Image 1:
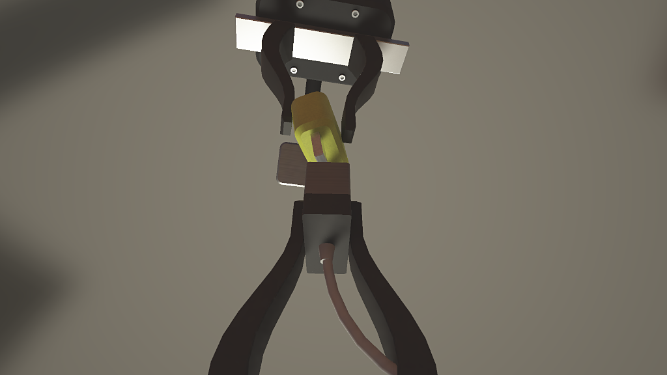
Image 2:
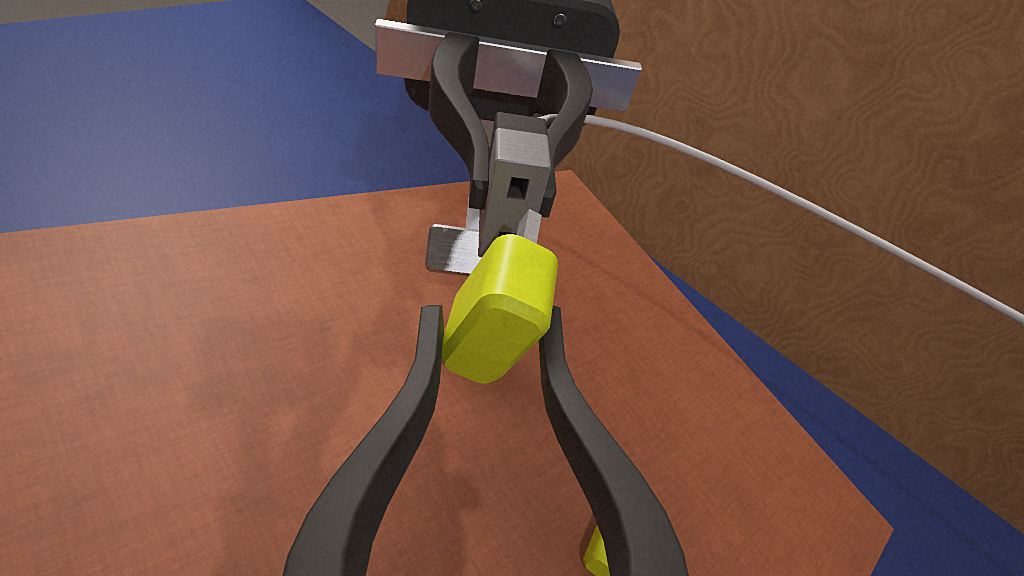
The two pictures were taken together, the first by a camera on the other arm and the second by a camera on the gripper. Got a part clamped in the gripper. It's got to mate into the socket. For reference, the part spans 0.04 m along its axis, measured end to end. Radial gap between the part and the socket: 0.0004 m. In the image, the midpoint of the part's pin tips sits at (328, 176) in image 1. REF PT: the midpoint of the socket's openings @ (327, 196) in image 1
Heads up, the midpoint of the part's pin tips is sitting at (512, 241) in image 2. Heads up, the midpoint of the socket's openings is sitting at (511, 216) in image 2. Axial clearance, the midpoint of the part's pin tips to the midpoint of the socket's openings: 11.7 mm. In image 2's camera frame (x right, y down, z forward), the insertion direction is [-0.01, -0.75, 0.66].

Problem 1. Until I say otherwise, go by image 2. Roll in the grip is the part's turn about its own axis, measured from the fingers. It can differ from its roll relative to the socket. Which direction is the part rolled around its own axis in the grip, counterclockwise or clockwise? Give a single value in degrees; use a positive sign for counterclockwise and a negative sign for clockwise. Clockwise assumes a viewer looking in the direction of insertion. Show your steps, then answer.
Across its leading end, its midline runs from (506, 238) to (518, 244)
Square in the fingers, that would run from (506, 240) to (519, 242)
So it's rolled about 26° clockwise
Final answer: -26

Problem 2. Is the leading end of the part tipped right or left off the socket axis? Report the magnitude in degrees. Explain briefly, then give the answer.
Leading end at (512, 241)
30 mm back along its center line: (496, 317)
If it were straight, that would be at (514, 320)
The difference has a component of 18.4 px left
At about 3.8 px/mm, that's 18.4 / 3.8 = 4.8 mm
Its tail end leans asin(4.8 / 30) = 9° that way, so its leading end points right
Final answer: 9° right

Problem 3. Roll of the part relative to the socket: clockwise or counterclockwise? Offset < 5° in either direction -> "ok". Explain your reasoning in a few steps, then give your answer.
Across its leading end, its midline runs from (506, 238) to (518, 244)
Matched to the socket, that would run from (506, 240) to (519, 243)
So it's rolled about 17° clockwise
Final answer: clockwise

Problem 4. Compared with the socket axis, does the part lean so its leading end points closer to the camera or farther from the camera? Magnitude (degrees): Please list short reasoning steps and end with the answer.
If it were straight, the part would be seen about 44° from end-on
It's seen about 43° from end-on
Its tail end leans 44 - 43 = 1° closer to the camera, so its leading end points farther from the camera
Final answer: 1° farther

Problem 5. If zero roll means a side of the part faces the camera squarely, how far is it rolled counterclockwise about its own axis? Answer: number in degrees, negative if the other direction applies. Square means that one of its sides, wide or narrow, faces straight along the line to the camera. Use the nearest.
-18
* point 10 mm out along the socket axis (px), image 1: (328, 178)
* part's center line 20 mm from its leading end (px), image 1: (322, 146)
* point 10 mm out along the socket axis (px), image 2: (512, 238)
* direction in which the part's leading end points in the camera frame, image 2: [0.15, -0.72, 0.67]
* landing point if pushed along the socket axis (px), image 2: (512, 215)
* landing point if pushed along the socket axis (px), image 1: (328, 196)
